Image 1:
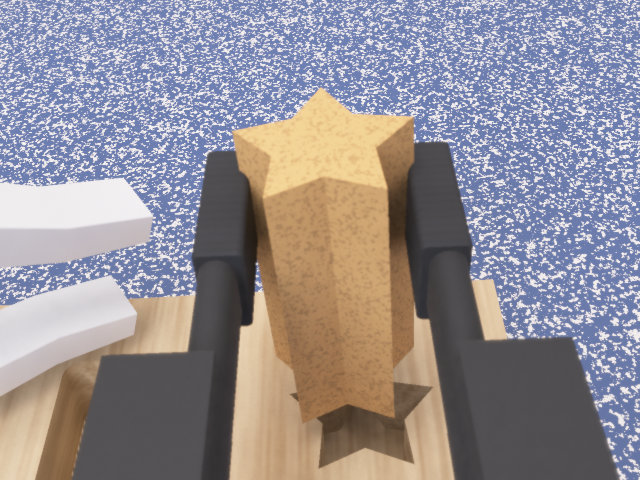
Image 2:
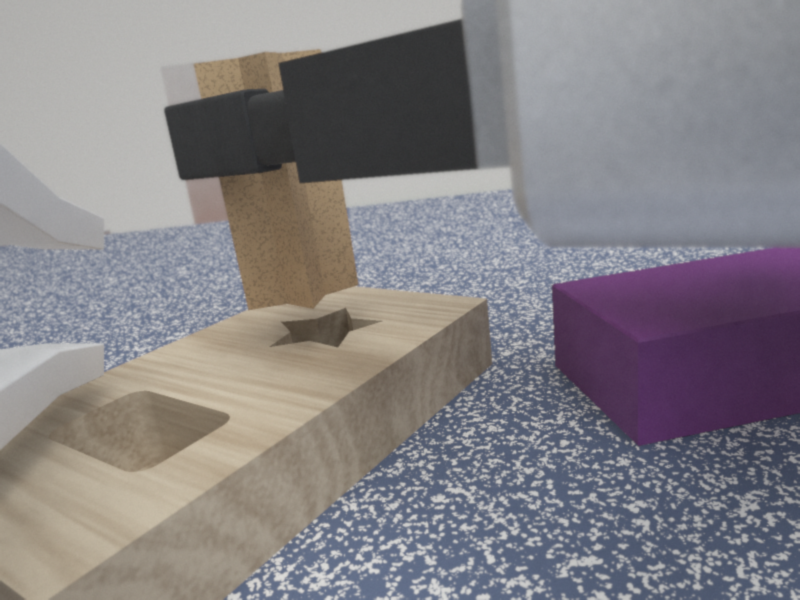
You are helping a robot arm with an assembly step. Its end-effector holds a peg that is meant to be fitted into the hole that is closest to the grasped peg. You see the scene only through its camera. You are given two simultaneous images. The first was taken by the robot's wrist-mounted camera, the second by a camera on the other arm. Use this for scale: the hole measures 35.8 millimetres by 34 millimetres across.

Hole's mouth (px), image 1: [362, 410]
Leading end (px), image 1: [345, 369]
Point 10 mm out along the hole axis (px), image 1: [361, 386]
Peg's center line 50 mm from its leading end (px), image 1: [329, 211]
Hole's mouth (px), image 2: [323, 328]
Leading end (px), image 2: [301, 292]
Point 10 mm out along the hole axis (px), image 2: [318, 297]
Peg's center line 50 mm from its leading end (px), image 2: [268, 122]
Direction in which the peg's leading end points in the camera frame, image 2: [0.13, 0.94, 0.32]
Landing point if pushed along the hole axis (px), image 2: [308, 330]
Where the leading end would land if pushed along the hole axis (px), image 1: [347, 399]
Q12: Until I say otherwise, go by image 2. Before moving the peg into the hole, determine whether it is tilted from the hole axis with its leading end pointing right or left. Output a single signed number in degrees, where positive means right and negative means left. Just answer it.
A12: 1.0
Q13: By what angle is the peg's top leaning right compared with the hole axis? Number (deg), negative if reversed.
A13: -1.0
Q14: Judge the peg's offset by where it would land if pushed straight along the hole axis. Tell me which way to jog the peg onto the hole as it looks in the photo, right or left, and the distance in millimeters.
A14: Right, 4.8 millimeters
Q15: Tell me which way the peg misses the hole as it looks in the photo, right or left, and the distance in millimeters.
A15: Left, 4.8 millimeters
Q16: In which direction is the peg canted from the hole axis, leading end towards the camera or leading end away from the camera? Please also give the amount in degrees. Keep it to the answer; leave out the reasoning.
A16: Away, 1.0°
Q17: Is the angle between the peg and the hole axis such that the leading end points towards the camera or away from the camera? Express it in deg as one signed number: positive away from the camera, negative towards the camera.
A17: 1.0
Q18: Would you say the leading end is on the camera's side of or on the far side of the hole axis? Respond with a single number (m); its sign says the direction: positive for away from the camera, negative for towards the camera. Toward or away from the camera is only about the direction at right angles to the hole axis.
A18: -0.0002
